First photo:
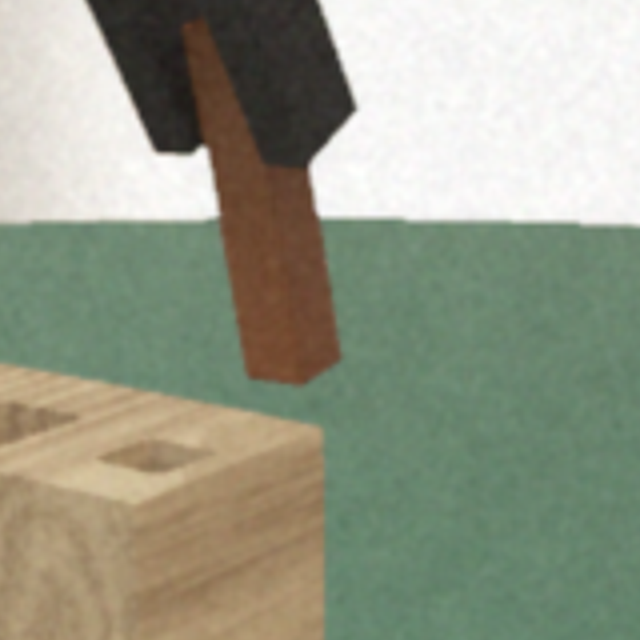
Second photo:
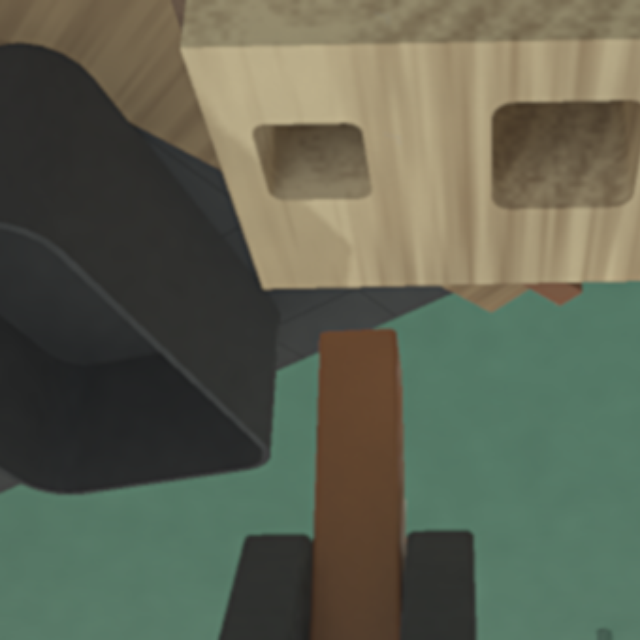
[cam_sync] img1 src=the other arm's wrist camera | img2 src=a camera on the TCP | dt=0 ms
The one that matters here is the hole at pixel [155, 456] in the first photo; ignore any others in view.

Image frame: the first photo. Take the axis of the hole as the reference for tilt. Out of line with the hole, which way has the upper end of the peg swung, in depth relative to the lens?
Toward the lens
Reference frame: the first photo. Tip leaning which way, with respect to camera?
Away from the camera.
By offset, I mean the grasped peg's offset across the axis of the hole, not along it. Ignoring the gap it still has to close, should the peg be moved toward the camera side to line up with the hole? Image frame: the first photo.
Yes
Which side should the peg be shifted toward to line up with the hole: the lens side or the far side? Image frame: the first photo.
the lens side
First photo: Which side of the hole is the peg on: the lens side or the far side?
the far side
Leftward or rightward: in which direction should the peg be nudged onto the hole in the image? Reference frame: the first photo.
Leftward
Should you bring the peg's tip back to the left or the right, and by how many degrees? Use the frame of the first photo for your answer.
The left, 8°
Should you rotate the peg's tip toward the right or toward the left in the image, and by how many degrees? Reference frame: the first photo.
Toward the left, 8°
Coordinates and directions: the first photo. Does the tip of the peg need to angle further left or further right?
Further left
